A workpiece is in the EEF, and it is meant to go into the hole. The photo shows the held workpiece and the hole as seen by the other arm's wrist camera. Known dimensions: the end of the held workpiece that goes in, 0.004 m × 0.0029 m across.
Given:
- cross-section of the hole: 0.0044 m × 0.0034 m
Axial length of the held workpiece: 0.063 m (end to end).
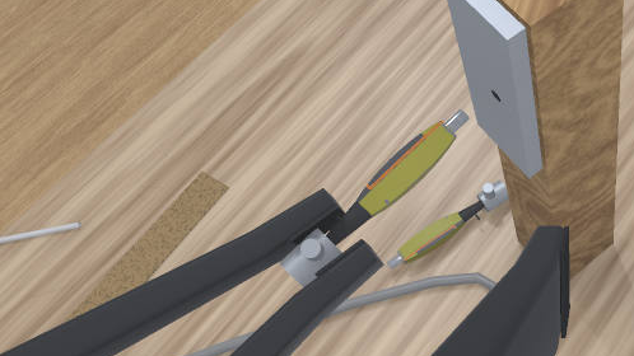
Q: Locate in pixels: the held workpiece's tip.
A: (464, 113)

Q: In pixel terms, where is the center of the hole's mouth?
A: (495, 95)

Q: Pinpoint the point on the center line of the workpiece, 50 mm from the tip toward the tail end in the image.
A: (331, 239)

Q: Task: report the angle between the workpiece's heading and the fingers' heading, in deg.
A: 8 deg

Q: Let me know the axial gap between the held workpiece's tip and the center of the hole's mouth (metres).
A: 0.0111 m

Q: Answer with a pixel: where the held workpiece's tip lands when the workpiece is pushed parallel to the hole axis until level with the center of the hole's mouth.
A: (495, 92)

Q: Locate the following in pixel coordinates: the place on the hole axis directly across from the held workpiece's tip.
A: (465, 117)

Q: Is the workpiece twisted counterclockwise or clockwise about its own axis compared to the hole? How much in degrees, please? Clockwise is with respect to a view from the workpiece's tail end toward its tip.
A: Can't tell exactly from this view: probably between 39 deg clockwise and 4 deg counterclockwise. I'd look again from closer, or from another side.

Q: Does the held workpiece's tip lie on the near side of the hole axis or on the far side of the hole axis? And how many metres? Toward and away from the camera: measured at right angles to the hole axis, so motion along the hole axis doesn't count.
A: near side, 0.0015 m

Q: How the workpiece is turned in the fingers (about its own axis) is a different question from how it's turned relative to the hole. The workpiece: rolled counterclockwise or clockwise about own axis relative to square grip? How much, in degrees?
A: Can't tell exactly from this view: probably between 22 deg clockwise and 22 deg counterclockwise. A closer look or another angle would help.

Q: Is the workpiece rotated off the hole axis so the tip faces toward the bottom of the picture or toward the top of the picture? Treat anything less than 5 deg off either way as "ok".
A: up

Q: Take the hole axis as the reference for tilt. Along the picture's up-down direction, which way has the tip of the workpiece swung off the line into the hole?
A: Upward
